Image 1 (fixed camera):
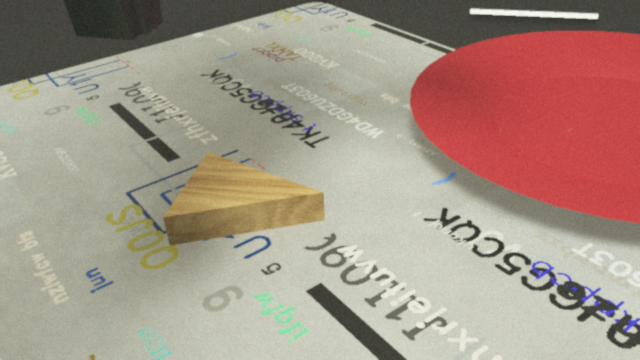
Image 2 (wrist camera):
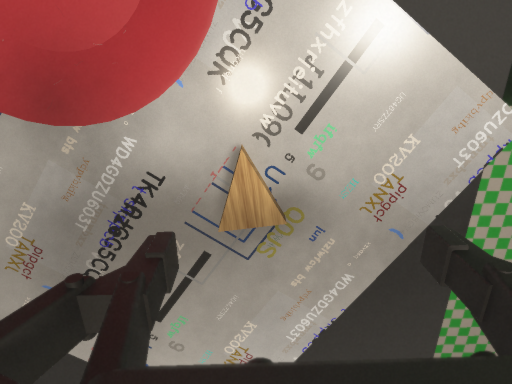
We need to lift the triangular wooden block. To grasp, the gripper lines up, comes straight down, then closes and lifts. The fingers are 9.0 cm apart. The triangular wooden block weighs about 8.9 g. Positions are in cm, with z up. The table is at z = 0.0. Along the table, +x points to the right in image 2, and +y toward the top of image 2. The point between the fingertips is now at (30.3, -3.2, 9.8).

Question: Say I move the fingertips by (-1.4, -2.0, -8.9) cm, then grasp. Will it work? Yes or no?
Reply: Yes

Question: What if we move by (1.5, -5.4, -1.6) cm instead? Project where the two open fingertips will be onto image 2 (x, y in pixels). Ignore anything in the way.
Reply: (226, 331) and (416, 325)

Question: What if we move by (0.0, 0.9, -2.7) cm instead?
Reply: (188, 198) and (396, 194)

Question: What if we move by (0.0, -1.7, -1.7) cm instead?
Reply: (188, 262) and (396, 257)

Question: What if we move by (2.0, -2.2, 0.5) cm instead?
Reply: (232, 307) and (469, 301)

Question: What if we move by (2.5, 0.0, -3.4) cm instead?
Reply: (246, 210) and (440, 206)

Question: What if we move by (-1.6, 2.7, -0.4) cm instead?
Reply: (125, 178) and (385, 172)
